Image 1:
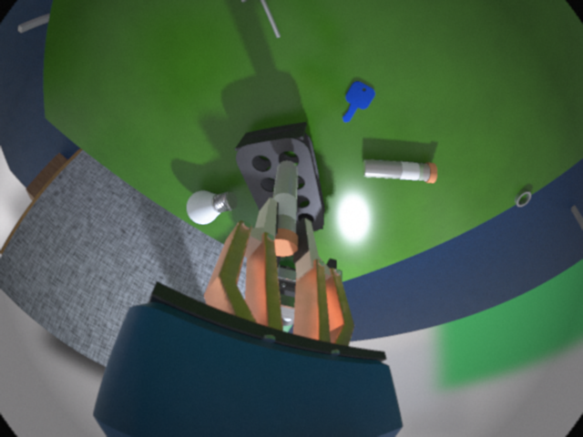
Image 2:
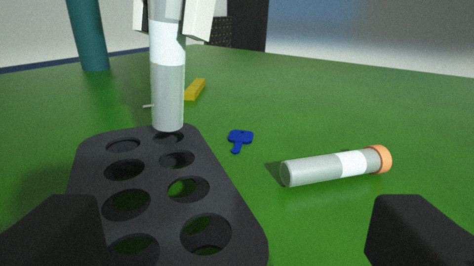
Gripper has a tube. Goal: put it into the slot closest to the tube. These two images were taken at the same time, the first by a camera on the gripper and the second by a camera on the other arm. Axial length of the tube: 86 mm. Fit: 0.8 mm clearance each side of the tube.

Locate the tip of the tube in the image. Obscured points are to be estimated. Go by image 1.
(287, 168)

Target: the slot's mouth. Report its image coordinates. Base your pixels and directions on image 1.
(288, 160)

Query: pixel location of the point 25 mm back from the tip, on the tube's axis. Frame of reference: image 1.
(285, 186)

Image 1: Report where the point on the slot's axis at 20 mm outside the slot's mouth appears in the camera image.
(285, 172)

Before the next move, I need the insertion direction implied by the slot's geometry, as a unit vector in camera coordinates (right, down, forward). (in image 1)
[0.15, -0.75, 0.65]

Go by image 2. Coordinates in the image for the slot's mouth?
(168, 137)

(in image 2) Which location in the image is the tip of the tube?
(167, 125)

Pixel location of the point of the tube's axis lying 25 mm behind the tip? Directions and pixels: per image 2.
(167, 89)

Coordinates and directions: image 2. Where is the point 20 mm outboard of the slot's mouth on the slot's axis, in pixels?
(165, 110)

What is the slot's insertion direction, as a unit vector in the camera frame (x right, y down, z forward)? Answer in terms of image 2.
[-0.03, 0.88, 0.47]

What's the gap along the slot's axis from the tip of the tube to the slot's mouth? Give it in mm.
10.1 mm

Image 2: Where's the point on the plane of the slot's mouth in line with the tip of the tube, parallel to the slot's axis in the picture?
(169, 138)

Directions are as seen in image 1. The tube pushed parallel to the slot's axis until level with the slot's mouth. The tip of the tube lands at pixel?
(289, 162)

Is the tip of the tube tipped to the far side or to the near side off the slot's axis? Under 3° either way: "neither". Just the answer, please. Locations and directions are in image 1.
neither

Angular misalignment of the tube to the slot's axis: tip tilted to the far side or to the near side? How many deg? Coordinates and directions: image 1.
Near side, 2.1°

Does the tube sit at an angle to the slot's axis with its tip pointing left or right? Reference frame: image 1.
Left

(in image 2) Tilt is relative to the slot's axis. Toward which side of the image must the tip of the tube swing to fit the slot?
Right

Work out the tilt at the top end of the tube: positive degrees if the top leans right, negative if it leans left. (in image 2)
+5.4°

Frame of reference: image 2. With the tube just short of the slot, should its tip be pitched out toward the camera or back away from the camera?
Out toward the camera

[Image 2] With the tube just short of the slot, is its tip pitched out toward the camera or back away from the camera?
Back away from the camera
